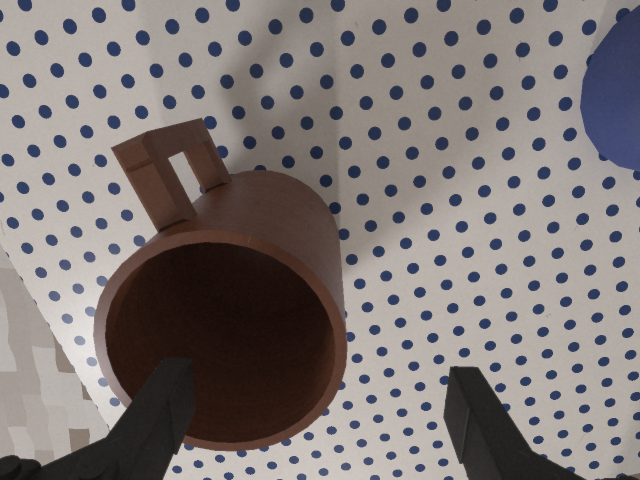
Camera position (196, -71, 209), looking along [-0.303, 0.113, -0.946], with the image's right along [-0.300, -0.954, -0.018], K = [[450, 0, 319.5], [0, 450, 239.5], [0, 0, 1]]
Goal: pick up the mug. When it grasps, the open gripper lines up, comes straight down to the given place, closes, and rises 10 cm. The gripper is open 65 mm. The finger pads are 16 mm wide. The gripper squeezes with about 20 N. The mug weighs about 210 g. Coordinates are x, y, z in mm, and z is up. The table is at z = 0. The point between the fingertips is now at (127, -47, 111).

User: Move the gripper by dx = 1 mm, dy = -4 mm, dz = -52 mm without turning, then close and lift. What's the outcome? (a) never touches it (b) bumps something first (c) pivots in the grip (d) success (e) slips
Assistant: d
